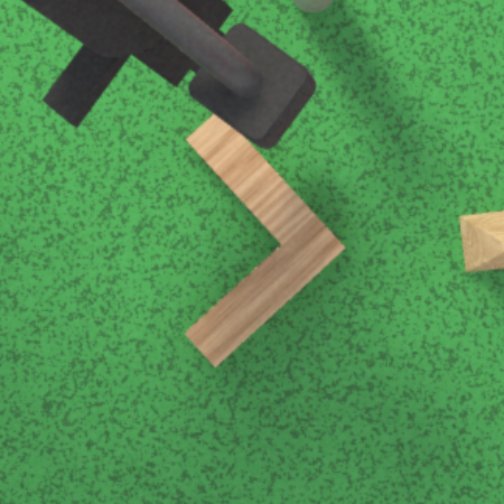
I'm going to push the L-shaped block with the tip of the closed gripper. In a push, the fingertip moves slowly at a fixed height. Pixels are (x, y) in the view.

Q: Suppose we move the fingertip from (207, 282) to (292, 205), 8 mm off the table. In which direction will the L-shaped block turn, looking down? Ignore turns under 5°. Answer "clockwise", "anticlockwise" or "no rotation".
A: no rotation
